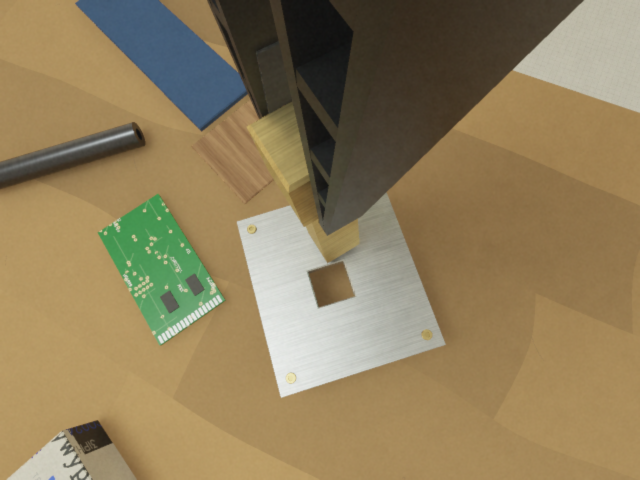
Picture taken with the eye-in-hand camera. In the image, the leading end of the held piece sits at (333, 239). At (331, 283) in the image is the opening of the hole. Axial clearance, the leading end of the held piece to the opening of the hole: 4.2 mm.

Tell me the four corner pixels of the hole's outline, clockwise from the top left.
(307, 271), (343, 260), (355, 296), (318, 307)
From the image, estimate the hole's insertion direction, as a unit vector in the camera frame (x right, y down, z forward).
[0.06, 0.28, 0.96]
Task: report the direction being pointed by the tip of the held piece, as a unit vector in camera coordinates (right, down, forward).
[0.12, 0.34, 0.93]
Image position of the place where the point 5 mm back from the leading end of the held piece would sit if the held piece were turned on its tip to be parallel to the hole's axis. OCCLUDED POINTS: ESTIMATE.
(333, 235)
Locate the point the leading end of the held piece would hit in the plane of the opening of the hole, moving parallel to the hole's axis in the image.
(334, 242)
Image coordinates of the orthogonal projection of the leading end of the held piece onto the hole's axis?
(330, 281)
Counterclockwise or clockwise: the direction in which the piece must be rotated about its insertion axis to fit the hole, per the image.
clockwise
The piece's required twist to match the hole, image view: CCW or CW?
CW
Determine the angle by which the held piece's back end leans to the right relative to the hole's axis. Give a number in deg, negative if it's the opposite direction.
-4
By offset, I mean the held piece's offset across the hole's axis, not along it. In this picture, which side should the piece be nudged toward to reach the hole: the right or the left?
It should be nudged toward the left.
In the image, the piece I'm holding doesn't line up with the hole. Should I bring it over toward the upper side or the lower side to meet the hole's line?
lower
